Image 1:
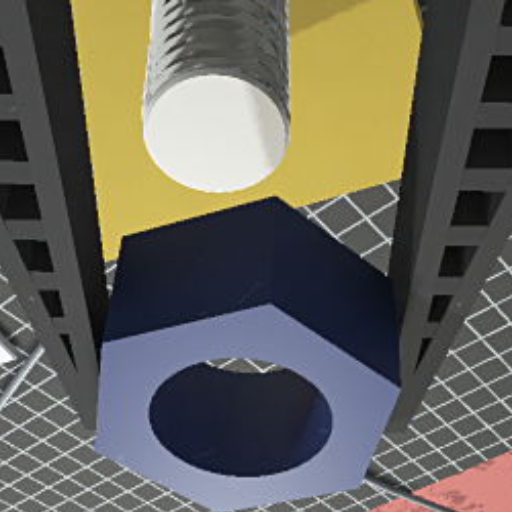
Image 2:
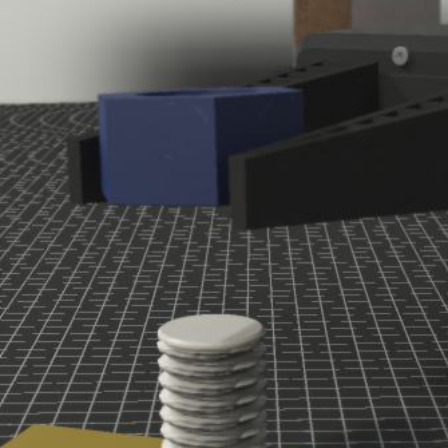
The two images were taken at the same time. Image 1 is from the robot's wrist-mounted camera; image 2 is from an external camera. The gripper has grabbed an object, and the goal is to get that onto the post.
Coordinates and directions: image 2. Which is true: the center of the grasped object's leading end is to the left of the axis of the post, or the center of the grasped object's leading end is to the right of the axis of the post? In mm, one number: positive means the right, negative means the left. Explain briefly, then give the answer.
Leading end at (200, 193), post at (211, 327)
Gap along the axis ≈ 30.9 mm
Pushed straight on, it lands at (205, 339)
Its miss has a component of 6.4 px to the left
Scale that way ≈ 4.74 px/mm
Offset = 6.4 / 4.74 = 1.4 mm
Final answer: -1.4
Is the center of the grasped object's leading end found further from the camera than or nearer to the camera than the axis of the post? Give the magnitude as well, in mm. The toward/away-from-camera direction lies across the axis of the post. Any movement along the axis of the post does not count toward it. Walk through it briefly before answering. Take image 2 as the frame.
Image 2: leading end at (200, 193), post at (211, 327)
Image 1: leading end at (248, 315), post at (216, 136)
Let g be the gap along the axis, d the offset away from image 2's camera, and s the offset to the right in image 2
s ≈ -1.3 mm
In image 2 it looks 27.1 mm out along the axis: 0.96 g + 0.28 d = 27.1
In image 1 it looks 24.5 mm out along the axis: 0.61 g - 0.56 d - 0.57 s = 24.5
Solving: g = 30.8 mm, d = -8.9 mm
Final answer: nearer, 8.9 mm
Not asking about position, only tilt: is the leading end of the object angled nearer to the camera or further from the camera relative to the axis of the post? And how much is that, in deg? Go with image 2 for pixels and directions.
nearer, 3°
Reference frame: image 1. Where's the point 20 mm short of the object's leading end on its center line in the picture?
(240, 419)
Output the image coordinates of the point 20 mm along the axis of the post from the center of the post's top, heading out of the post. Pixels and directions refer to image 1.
(213, 223)
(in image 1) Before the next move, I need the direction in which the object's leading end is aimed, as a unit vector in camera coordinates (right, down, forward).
[0.03, -0.81, 0.59]
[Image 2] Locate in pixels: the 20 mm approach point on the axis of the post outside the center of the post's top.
(208, 236)
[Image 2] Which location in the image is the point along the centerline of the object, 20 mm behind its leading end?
(197, 94)
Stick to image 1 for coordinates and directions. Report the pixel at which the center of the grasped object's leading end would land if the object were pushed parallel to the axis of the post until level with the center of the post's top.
(249, 176)
